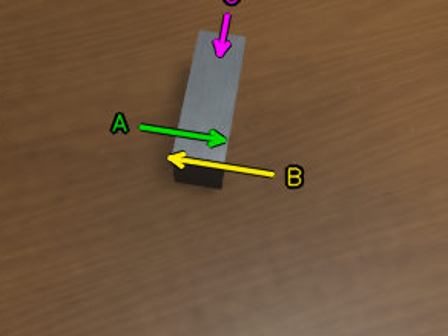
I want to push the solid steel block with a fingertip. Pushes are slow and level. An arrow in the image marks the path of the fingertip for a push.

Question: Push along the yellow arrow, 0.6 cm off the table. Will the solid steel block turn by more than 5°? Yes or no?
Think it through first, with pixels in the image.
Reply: The push goes from (272, 174) to (170, 158).
In the image, it goes mostly left.
The center of mass is at (210, 108). Projected to the push's height, it's at (209, 117).
The push's line passes below the center of mass.
Pushing left, below the center of mass, turns it clockwise.
Answer: Yes
